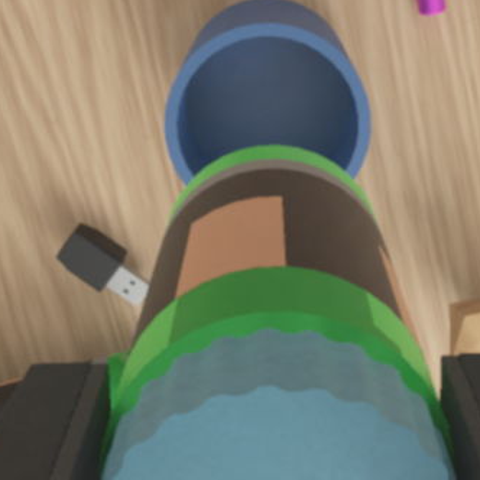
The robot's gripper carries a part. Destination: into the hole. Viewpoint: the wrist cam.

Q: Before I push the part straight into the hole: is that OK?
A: Yes. It's lined up and straight, so slide it straight in.
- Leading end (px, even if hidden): [272, 246]
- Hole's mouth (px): [267, 126]
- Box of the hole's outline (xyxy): [176, 36, 358, 213]
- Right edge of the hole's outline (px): [358, 126]
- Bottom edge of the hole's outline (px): [268, 213]
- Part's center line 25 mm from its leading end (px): [273, 303]
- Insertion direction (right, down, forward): [-0.02, -0.23, 0.97]
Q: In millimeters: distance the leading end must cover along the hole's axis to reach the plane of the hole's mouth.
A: Can't tell exactly when looking along the axis: about 70 to 97 mm. A side view would help.
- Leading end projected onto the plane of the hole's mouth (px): [270, 135]
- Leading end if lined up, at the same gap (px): [268, 234]
